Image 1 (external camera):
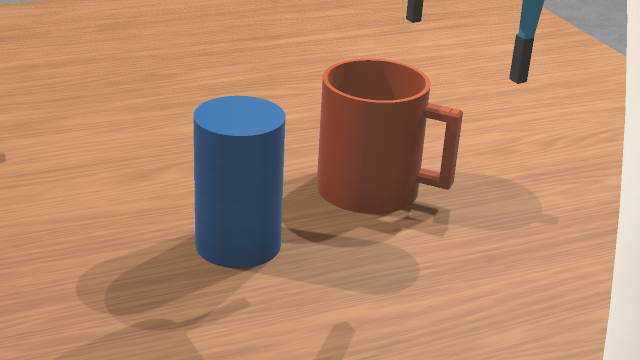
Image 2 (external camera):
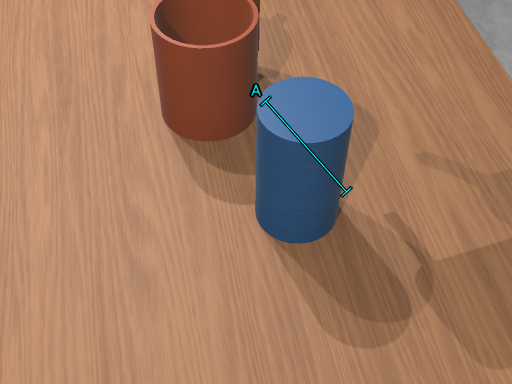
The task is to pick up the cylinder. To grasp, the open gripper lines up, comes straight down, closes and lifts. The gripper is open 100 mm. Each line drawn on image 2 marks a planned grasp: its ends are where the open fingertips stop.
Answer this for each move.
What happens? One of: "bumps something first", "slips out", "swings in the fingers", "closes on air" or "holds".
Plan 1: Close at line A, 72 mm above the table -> holds
